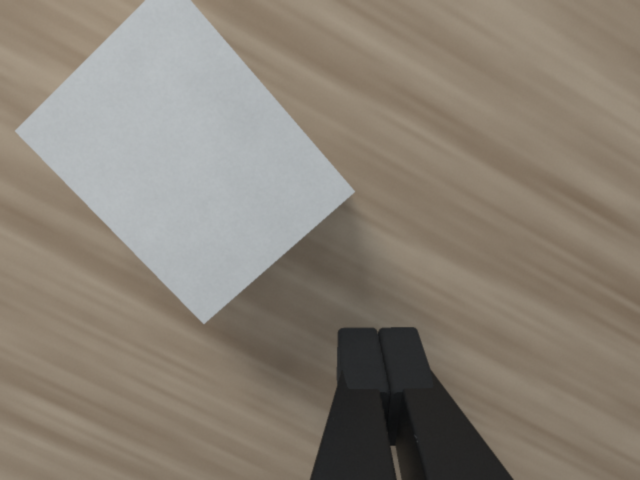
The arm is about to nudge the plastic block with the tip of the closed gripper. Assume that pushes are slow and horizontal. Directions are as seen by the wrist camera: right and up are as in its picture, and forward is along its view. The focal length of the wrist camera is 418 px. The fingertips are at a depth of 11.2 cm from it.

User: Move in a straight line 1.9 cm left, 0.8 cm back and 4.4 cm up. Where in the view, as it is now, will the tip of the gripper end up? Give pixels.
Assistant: (302, 184)

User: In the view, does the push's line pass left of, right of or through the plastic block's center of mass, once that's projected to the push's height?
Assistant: Right of it

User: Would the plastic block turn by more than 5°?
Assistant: Yes
